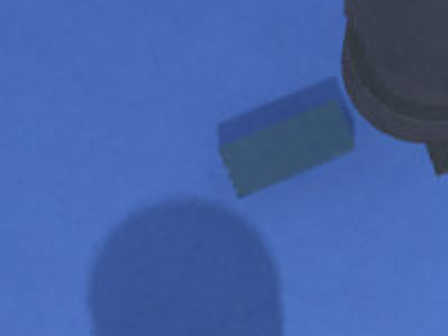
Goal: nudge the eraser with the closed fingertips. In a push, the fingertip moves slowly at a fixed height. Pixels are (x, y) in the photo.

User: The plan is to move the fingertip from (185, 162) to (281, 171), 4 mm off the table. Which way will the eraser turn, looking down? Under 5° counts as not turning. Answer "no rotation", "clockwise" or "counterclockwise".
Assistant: counterclockwise
